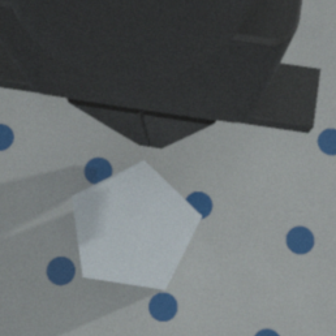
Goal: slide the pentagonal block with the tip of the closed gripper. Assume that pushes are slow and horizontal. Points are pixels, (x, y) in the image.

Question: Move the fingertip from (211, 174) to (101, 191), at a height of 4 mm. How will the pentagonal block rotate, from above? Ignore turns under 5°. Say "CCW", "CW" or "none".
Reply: CCW
